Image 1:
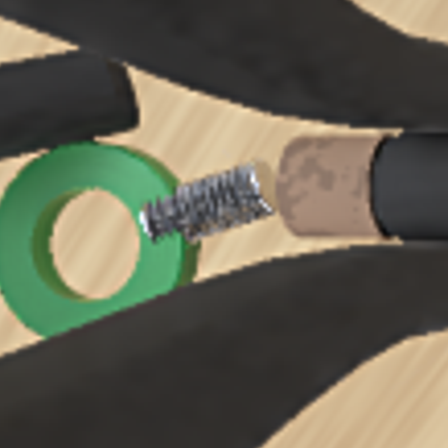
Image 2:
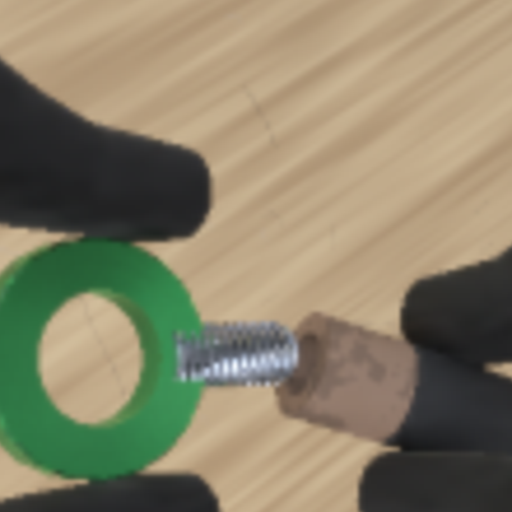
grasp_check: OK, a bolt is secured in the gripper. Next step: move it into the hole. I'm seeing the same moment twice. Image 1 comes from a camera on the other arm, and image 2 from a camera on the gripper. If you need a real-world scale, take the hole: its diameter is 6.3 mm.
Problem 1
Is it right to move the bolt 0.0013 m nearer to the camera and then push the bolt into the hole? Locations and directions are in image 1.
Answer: Not yet. That move goes the wrong way. Tilt the bolt's tail end 17.9° toward the top of the picture and 9.3° further from the camera, pivoting on its leading end. Move the bolt 0.0013 m further from the camera. Then slide it straight in.
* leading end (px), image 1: (269, 185)
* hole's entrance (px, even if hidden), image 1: (303, 186)
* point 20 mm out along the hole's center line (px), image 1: (128, 186)
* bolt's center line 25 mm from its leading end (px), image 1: (40, 262)
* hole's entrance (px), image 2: (302, 363)
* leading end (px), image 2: (280, 353)
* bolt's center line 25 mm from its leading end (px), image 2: (24, 360)
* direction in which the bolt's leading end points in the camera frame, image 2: [0.79, -0.01, 0.61]
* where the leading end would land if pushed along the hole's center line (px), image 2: (308, 362)
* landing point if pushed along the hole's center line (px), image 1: (296, 185)
